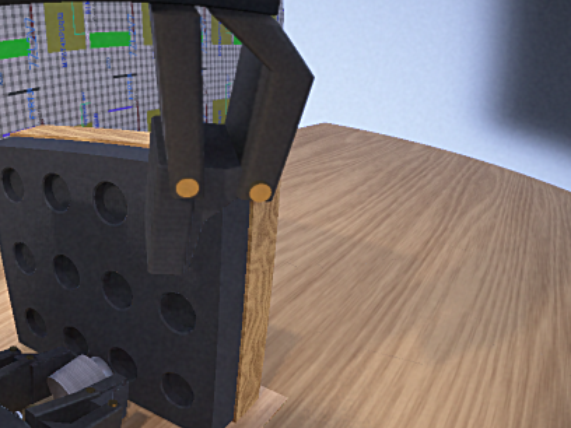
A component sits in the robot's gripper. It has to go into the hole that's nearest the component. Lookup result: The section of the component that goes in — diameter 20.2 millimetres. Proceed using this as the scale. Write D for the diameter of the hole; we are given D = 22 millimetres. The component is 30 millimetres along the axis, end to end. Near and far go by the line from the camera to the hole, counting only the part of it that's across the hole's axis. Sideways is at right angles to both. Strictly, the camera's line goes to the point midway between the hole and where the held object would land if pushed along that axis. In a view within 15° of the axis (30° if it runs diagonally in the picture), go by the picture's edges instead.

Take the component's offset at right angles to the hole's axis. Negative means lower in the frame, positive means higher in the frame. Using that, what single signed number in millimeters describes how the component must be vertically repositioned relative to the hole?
-3 mm
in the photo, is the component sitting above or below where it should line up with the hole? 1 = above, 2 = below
1
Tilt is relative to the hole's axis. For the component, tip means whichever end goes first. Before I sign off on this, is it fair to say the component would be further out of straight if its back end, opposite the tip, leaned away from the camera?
Yes
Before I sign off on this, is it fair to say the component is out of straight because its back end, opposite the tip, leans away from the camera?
Yes
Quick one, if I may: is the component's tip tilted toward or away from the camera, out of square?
Toward
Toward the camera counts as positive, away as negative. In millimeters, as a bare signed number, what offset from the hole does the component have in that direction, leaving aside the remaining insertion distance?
3
